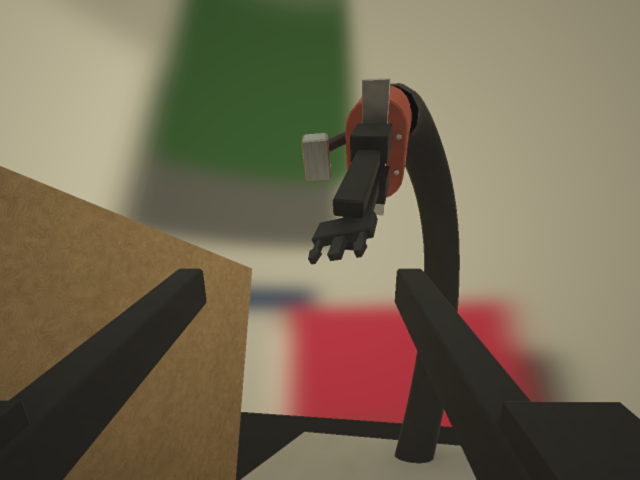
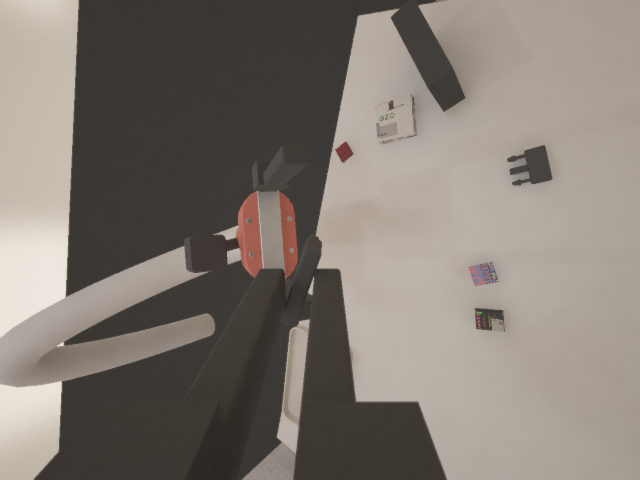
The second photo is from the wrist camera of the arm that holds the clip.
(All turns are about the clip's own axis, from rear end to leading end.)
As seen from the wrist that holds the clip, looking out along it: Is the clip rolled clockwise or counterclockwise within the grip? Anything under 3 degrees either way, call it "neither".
Clockwise
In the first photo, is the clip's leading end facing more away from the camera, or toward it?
Toward
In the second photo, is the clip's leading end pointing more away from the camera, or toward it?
Away
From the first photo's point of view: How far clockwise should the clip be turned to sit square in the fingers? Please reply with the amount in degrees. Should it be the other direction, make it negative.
+19.3
